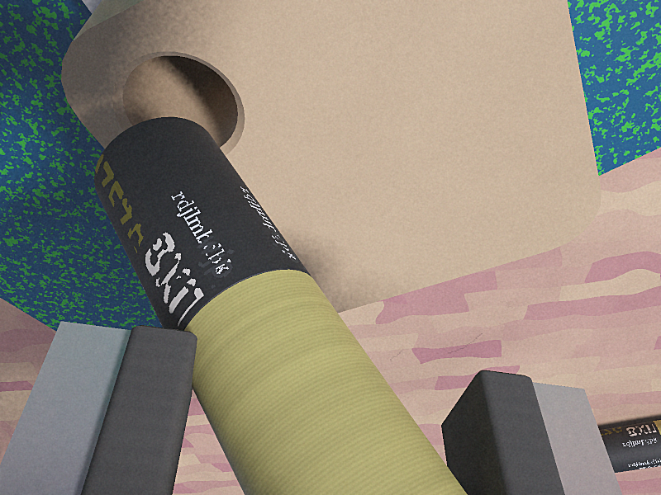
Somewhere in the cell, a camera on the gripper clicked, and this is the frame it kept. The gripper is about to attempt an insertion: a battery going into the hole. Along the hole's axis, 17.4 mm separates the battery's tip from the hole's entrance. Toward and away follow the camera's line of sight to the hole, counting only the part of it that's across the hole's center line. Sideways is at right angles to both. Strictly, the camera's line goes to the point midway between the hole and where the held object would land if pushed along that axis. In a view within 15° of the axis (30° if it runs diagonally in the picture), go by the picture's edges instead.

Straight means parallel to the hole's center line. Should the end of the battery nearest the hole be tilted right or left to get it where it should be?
right

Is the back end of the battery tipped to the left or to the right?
right

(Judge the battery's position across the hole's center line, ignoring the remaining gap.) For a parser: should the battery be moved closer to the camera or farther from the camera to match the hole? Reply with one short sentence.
It should be moved farther from the camera.

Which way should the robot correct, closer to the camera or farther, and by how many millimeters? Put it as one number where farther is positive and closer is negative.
+1.1 mm
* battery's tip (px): [157, 168]
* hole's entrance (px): [179, 113]
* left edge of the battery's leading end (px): [95, 165]
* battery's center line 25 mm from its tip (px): [230, 290]
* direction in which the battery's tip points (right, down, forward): [-0.52, -0.67, 0.53]
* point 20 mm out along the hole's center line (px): [153, 186]
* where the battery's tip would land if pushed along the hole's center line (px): [180, 107]
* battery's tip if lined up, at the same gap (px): [157, 175]
